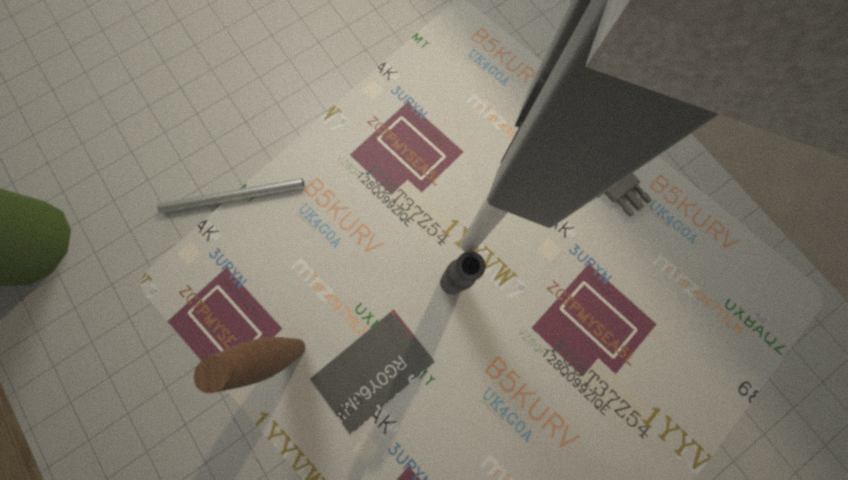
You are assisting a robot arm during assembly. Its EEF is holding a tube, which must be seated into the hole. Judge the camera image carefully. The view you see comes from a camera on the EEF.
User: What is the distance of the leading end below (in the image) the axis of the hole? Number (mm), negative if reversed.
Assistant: -11
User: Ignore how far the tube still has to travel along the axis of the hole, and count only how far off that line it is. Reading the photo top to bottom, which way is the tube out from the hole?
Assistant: Toward the top
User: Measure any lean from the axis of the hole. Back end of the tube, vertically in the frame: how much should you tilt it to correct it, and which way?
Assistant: 2.0°, down
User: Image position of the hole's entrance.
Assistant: x=470, y=265
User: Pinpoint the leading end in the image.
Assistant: x=468, y=244
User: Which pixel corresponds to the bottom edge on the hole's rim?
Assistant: x=471, y=275
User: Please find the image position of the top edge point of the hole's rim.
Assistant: x=470, y=256
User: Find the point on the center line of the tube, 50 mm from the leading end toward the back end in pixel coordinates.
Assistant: x=488, y=216
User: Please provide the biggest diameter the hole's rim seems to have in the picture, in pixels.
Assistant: 19 px
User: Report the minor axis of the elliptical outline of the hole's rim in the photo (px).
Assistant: 18 px
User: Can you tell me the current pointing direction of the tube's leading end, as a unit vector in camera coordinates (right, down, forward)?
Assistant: [-0.03, 0.23, 0.97]
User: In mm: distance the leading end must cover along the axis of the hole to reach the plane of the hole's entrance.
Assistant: Hard to tell when looking along the axis: roughly 0 to 5 mm. A side view would help.
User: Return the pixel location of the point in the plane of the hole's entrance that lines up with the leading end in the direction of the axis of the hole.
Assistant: x=468, y=244
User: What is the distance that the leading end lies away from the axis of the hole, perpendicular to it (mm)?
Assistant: 11 mm
